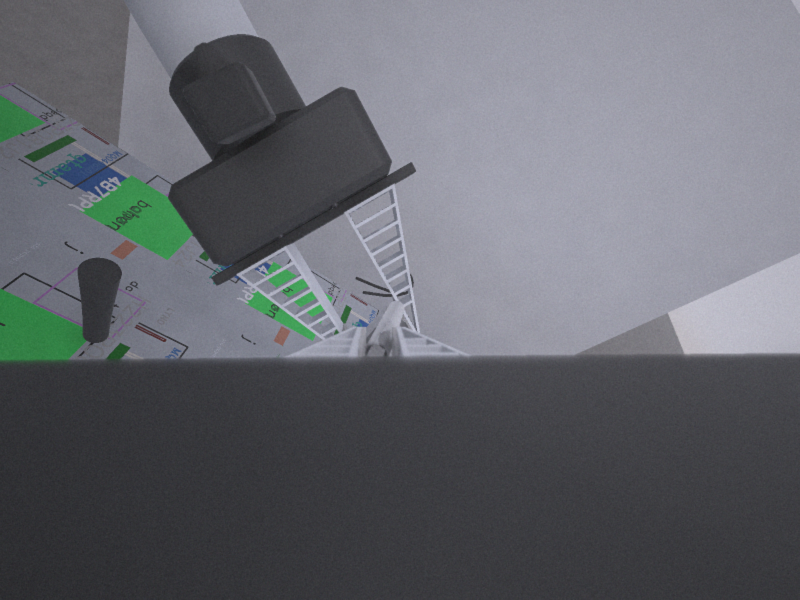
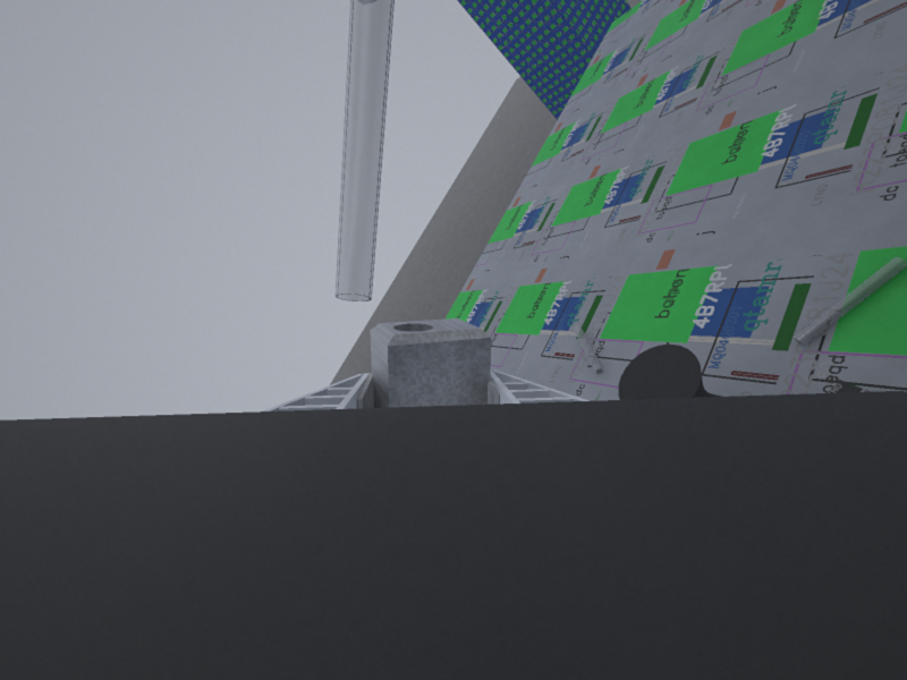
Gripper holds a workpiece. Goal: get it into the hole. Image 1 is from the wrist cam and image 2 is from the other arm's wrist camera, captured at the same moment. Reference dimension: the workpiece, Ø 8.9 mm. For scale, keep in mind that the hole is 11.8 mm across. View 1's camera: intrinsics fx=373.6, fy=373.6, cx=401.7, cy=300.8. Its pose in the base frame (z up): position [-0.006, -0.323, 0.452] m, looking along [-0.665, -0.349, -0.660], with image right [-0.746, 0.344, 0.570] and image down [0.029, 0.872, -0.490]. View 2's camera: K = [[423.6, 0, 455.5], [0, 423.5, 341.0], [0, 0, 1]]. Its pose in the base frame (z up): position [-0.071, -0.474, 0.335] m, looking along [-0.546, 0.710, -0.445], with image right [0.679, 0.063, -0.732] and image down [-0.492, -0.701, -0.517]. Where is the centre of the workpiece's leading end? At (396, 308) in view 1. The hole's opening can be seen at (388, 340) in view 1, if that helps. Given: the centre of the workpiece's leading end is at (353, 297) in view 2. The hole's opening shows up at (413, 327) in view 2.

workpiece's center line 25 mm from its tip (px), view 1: (391, 318)
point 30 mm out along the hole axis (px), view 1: (389, 356)
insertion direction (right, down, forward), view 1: [-0.06, -0.18, 0.98]
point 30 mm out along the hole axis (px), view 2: (412, 221)
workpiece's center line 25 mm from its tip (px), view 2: (360, 191)
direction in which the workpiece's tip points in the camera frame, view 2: [-0.13, 0.95, 0.28]
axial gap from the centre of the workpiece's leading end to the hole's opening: 10.9 mm
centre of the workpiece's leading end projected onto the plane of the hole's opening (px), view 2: (355, 340)
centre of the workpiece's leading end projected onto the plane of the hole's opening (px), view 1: (395, 304)
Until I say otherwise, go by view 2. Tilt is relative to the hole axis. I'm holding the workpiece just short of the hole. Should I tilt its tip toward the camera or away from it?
Toward the camera.
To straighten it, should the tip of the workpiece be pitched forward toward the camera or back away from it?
The tip should be pitched forward toward the camera.
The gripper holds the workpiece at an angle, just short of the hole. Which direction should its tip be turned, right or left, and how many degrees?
Right, 6 degrees
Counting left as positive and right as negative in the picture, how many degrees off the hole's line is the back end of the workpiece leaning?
-6°
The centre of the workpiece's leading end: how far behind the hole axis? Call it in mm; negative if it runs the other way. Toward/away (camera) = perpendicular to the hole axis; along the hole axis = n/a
-14.8
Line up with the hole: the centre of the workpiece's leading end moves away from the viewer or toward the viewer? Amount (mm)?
14.8 mm away
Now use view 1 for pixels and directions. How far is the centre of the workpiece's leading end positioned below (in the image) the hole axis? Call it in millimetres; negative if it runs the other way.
-21.1
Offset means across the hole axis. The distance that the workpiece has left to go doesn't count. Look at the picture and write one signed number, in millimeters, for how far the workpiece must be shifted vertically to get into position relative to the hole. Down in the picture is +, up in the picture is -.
+21.1 mm
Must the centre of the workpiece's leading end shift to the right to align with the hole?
no
